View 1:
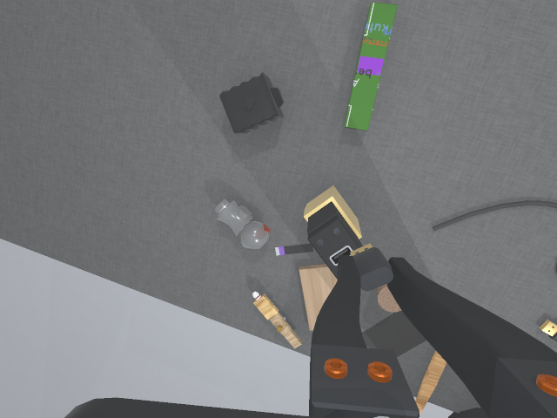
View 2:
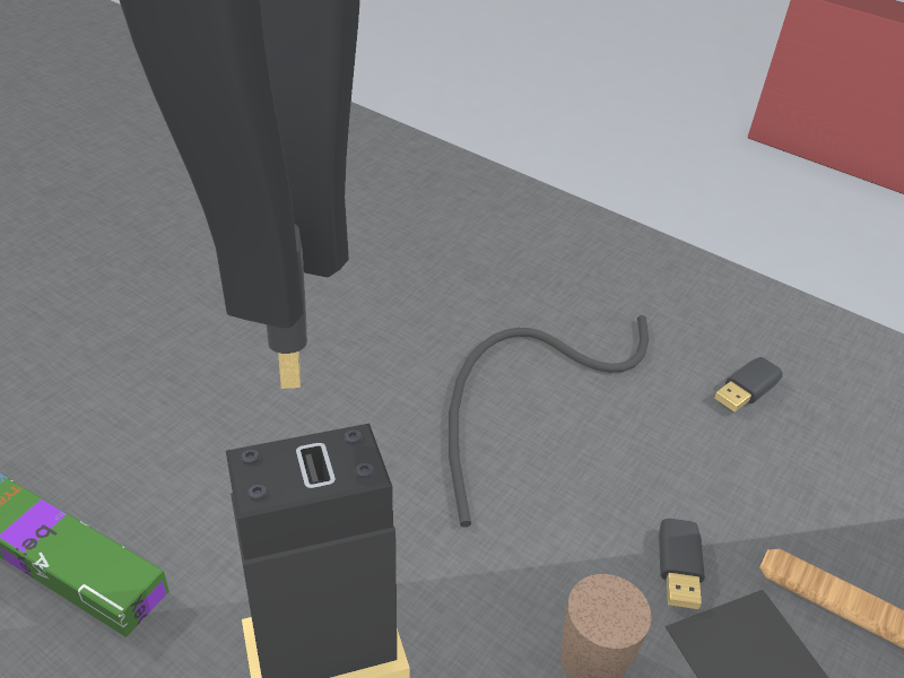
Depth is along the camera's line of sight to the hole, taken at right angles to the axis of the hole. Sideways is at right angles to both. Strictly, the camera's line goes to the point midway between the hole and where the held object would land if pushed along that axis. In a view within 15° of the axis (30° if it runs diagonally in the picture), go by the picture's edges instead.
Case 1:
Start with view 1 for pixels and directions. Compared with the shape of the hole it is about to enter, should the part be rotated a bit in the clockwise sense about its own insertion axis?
No
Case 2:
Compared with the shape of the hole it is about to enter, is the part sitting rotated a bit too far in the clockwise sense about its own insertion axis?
Yes
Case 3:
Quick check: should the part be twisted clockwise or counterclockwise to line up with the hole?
counterclockwise
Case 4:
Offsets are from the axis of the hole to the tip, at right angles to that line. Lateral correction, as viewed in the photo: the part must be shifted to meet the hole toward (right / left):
Left
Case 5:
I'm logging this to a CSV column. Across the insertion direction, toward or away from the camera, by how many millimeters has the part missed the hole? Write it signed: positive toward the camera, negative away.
5
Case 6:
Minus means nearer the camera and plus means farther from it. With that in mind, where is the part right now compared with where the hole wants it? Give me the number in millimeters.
-5 mm
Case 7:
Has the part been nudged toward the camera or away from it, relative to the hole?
Toward it
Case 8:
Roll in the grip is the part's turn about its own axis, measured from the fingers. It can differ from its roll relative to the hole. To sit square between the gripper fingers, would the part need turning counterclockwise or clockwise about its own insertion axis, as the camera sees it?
Clockwise
